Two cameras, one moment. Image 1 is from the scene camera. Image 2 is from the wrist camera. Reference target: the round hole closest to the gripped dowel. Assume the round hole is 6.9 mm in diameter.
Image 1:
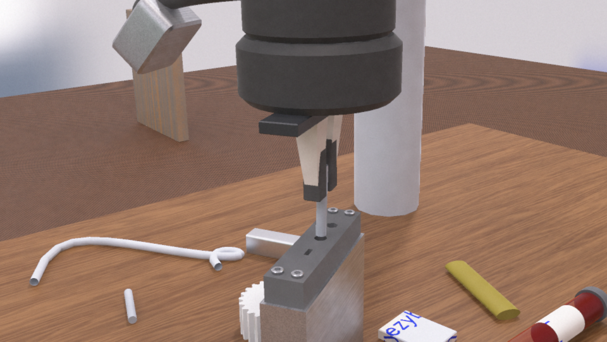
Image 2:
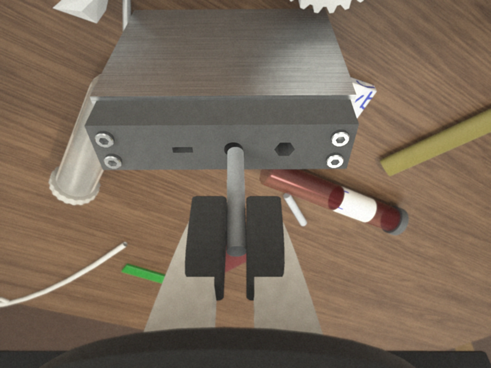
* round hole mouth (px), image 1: (320,238)
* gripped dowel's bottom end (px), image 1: (320,234)
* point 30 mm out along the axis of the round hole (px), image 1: (319,186)
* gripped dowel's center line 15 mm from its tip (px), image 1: (321,208)
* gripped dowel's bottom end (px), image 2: (235,152)
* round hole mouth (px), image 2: (233,149)
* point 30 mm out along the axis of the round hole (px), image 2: (231,217)
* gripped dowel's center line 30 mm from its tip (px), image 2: (236,223)
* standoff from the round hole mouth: 1.7 mm
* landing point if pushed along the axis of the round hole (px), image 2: (235,149)
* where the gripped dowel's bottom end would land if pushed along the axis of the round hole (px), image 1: (321,237)

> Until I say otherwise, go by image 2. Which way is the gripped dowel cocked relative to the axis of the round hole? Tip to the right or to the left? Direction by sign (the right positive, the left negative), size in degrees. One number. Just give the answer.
-2

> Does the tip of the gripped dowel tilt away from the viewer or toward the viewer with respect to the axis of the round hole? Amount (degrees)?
toward, 1°

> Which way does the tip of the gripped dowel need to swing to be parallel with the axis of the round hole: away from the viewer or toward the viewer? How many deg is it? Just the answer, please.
away, 1°

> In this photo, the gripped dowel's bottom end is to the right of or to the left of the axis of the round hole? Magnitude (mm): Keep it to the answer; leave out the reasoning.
right, 0.7 mm

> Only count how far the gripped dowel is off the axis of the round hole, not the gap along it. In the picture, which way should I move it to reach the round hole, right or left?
left

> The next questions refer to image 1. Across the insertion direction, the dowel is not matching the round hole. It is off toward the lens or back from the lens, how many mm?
Back from the lens, 0.7 mm.
